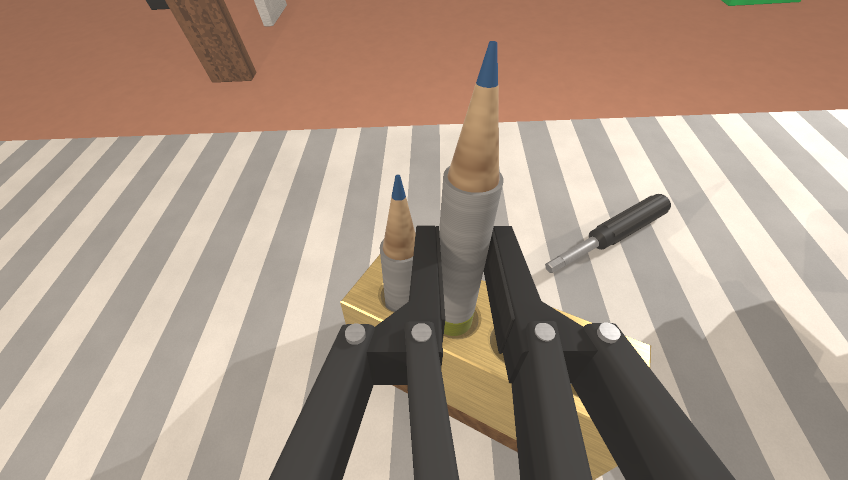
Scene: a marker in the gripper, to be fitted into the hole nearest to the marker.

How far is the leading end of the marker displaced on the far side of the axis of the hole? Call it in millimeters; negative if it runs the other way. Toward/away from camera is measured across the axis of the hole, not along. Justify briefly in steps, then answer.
Leading end at (452, 319), hole at (455, 315)
Gap along the axis ≈ 1.6 mm
Pushed straight in, it lands at (451, 321)
Its miss has a component of 6.3 px nearer to the camera
Scale that way ≈ 2.03 px/mm
Offset = 6.3 / 2.03 = 3.1 mm
Answer: -3.1
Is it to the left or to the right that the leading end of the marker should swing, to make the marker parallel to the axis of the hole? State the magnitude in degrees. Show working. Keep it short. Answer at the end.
Leading end at (452, 319)
50 mm back along its center line: (465, 232)
If it were straight, that would be at (464, 232)
The difference has a component of 0.5 px to the right
At about 3.21 px/mm, that's 0.5 / 3.21 = 0.2 mm
Its rear end leans asin(0.2 / 50) = 0° that way
Answer: 0 deg
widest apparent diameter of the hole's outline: 47 px
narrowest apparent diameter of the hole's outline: 39 px
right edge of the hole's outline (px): (478, 319)
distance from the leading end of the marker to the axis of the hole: 3.3 mm
